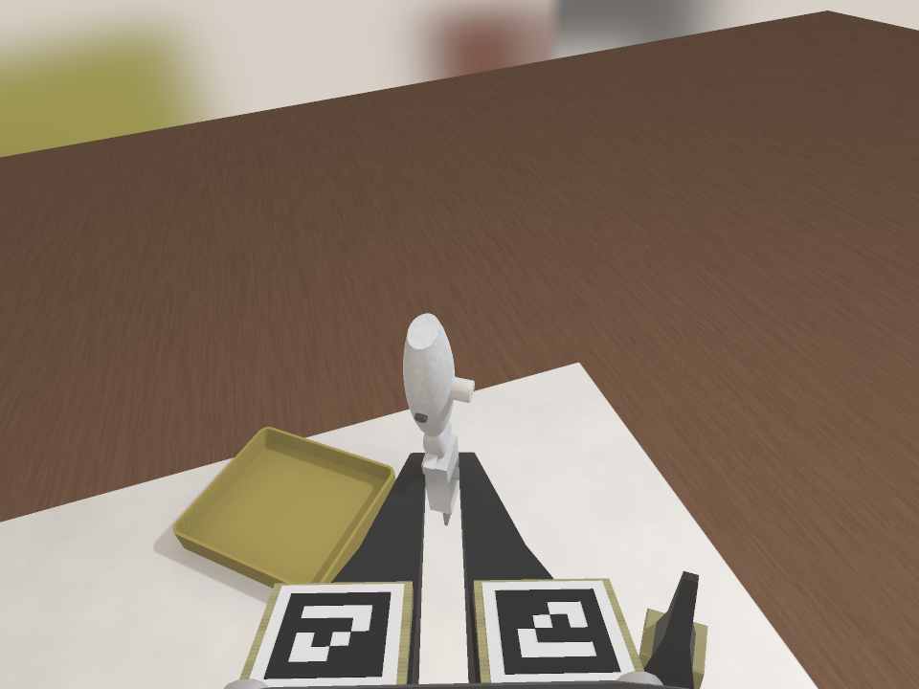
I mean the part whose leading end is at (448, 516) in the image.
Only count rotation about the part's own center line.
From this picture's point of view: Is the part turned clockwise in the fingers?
yes

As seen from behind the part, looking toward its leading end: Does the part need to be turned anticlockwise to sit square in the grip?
yes
